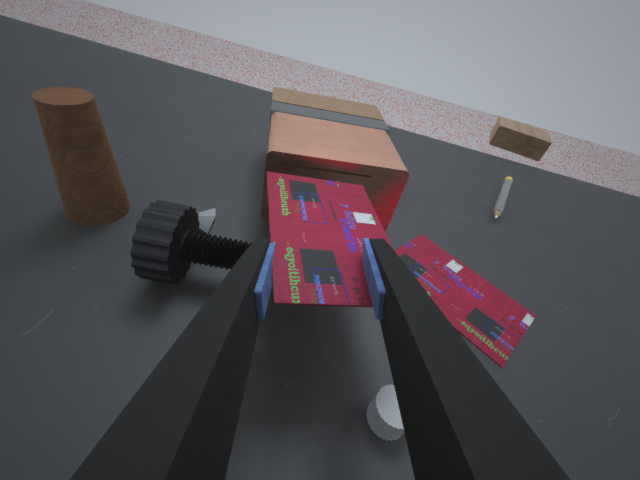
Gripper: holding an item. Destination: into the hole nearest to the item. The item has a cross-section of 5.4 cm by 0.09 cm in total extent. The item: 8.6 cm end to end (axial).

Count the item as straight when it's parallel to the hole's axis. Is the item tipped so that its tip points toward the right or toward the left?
Its tip points toward the left.
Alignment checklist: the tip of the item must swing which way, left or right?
right
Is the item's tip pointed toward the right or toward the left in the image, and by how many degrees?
Toward the left, 5°
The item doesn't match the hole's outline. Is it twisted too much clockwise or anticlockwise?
clockwise
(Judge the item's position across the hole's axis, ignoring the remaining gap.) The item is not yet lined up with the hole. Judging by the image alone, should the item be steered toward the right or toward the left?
Toward the right
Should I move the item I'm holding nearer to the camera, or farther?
I should move it farther.
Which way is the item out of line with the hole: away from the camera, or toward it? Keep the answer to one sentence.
It is out of line toward the camera.
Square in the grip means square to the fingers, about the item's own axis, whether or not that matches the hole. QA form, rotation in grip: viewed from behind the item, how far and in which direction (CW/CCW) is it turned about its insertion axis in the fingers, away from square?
14° CW
